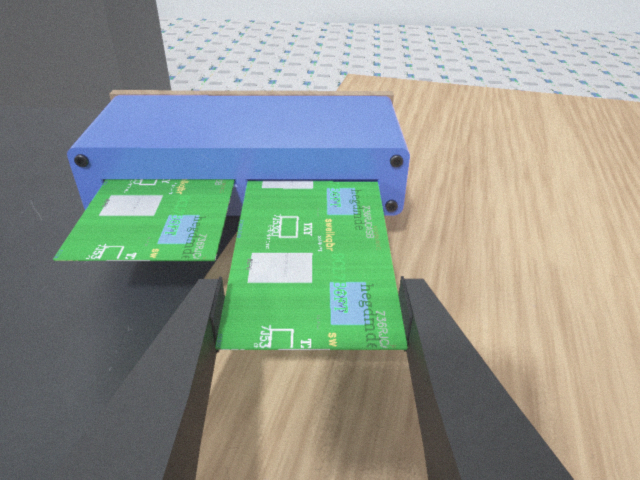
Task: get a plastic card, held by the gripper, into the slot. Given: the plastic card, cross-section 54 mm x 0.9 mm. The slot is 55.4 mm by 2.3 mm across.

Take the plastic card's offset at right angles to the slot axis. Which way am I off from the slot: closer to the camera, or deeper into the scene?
Closer to the camera.
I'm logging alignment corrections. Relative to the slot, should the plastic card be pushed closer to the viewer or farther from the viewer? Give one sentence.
It should be pushed farther from the viewer.
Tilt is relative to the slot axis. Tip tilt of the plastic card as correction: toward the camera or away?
As correction, the tip should be tilted 2.8° away from the camera.
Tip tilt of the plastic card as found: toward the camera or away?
As found, the tip is tilted 2.8° toward the camera.
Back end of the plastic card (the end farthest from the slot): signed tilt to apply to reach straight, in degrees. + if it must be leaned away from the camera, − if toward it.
-2.8°
